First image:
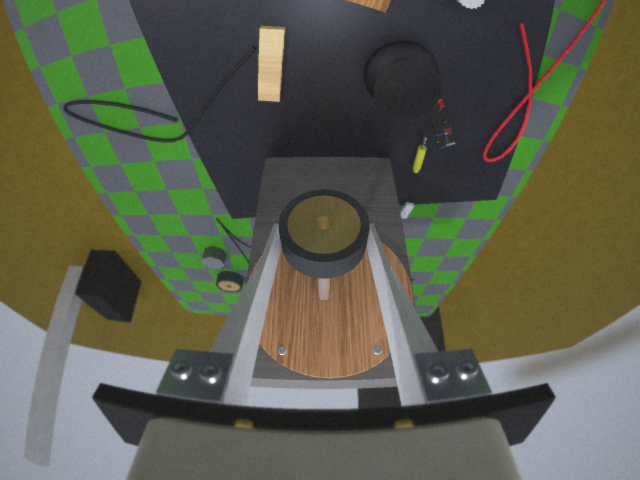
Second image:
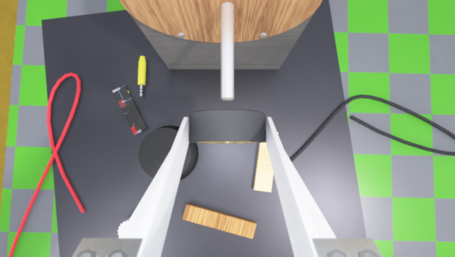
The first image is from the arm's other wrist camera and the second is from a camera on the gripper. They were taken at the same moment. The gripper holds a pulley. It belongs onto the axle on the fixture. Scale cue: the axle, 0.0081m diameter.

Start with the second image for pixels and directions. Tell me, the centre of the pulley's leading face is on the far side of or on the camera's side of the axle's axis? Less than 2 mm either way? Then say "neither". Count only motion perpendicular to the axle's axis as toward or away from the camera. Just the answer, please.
neither
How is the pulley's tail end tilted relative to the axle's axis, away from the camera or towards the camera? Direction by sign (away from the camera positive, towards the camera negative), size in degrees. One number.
0
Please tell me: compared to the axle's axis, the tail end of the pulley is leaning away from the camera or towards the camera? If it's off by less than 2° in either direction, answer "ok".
ok
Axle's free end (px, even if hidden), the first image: (323, 250)
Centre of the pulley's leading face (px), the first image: (323, 242)
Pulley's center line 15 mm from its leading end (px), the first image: (323, 225)
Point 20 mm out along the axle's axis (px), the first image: (323, 229)
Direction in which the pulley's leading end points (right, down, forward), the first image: [0.00, 0.58, 0.82]
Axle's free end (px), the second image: (227, 100)
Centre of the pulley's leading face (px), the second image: (227, 114)
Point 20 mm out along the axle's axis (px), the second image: (227, 133)
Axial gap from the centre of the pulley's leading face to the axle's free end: 8.3 mm
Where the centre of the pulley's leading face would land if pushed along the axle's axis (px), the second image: (227, 100)
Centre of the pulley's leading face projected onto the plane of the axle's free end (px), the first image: (323, 250)
